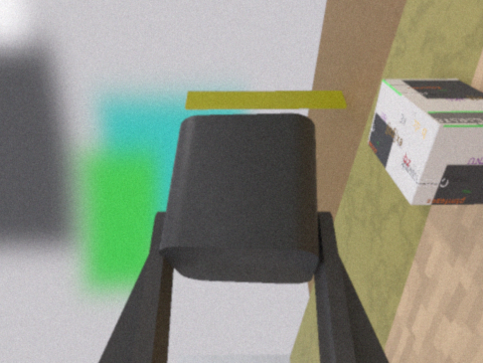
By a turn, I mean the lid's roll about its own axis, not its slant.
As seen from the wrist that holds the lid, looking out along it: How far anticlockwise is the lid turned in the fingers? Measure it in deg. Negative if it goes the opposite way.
5.8
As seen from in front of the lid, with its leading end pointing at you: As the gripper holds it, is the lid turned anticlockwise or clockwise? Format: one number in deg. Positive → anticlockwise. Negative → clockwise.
-5.8
